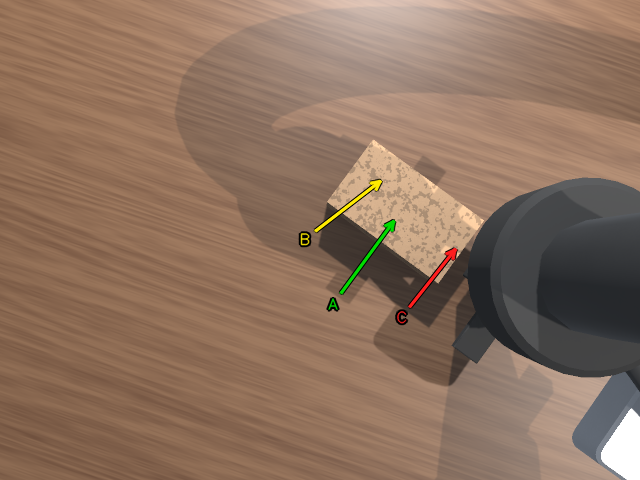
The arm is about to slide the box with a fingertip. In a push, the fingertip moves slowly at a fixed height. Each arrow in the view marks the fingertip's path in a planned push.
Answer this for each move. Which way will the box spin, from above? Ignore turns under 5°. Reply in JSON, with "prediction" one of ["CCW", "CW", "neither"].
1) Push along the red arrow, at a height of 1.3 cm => {"prediction": "CCW"}
